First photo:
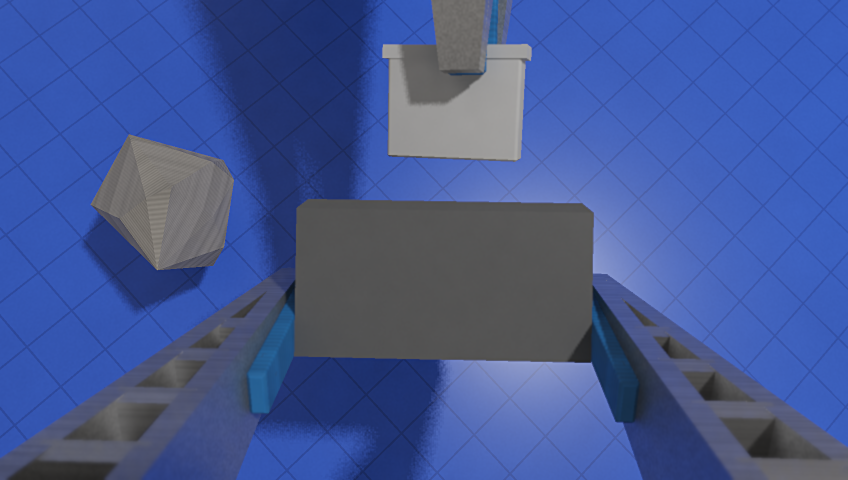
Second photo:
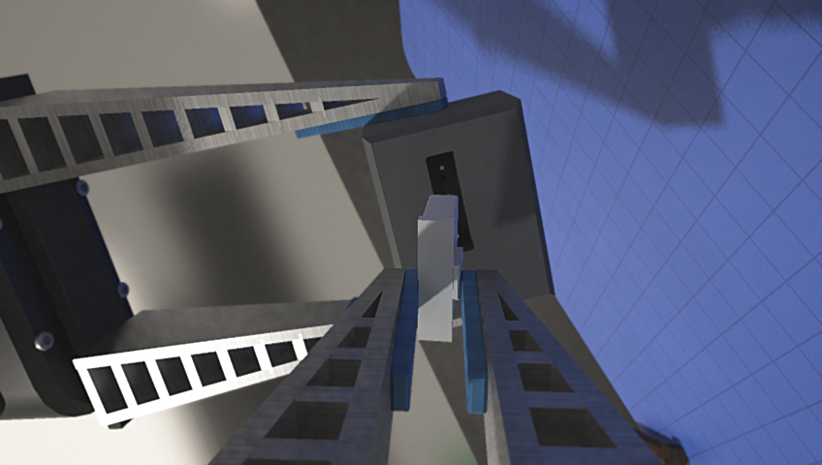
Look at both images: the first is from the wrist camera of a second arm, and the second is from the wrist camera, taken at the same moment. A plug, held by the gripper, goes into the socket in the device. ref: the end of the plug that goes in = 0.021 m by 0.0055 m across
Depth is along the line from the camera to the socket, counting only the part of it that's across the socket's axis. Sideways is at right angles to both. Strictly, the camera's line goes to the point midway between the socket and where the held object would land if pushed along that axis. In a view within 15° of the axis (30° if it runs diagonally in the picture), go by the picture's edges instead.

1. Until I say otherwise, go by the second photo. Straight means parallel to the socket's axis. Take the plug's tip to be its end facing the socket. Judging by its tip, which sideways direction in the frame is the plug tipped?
Right

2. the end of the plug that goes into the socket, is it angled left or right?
right

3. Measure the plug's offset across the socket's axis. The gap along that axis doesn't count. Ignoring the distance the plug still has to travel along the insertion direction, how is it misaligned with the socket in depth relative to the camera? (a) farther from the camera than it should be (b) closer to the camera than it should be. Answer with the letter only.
a

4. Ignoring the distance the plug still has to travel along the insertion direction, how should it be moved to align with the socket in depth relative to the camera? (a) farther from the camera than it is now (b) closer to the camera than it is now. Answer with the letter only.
b

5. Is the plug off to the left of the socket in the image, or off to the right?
It's off to the left.

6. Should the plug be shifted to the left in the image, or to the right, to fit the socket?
It should be shifted to the right.

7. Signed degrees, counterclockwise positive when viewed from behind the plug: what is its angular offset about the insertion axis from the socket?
-13
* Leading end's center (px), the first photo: (453, 158)
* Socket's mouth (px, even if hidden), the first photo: (418, 204)
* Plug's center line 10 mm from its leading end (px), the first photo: (455, 94)
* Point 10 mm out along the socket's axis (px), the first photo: (419, 144)
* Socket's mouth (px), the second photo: (450, 204)
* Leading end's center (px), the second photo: (443, 245)
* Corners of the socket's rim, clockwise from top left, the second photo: (424, 157), (453, 150), (475, 249), (447, 255)
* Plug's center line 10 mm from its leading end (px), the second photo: (438, 265)
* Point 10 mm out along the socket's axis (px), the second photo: (456, 217)
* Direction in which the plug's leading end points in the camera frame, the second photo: [0.12, -0.34, 0.93]
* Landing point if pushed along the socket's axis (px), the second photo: (439, 234)
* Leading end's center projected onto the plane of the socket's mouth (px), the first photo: (453, 204)
